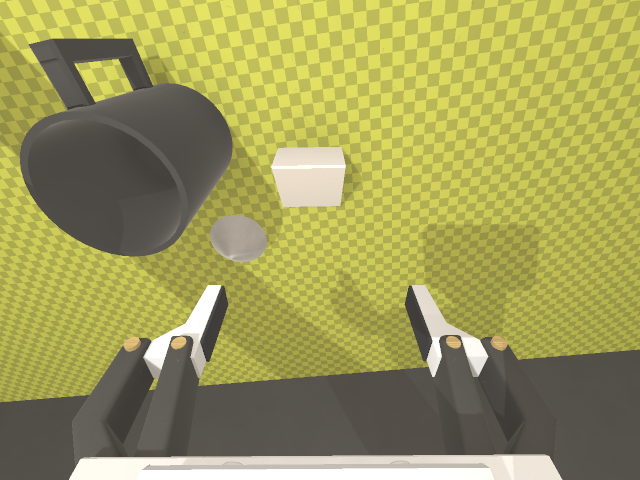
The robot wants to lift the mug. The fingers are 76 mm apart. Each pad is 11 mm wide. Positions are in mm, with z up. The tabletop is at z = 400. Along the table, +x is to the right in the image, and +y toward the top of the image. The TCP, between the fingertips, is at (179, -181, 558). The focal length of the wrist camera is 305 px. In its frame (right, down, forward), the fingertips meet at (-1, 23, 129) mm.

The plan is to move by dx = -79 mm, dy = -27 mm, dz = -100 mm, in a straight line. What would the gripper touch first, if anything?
The mug

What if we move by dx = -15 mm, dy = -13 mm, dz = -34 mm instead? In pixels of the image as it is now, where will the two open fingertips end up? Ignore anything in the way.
(219, 269) and (360, 269)

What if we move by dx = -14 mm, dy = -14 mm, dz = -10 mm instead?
(207, 300) and (367, 300)
